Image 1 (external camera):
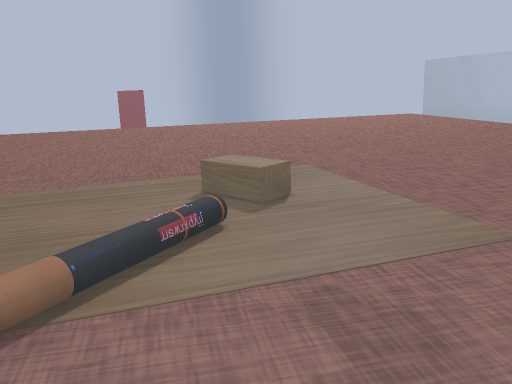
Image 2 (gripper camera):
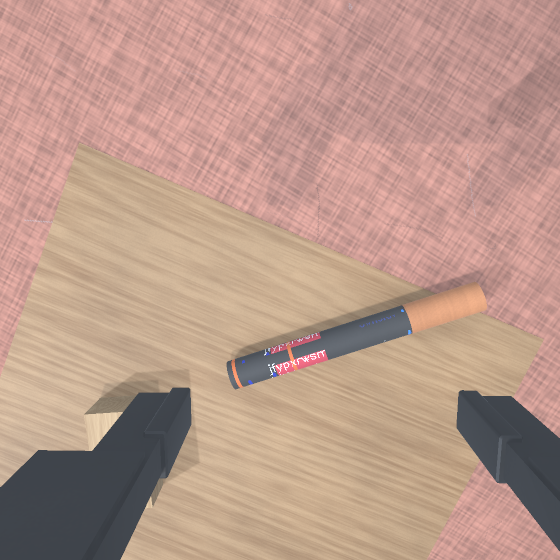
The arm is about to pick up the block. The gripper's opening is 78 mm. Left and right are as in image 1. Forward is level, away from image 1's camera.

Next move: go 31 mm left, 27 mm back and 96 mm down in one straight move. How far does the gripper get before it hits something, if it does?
All the way
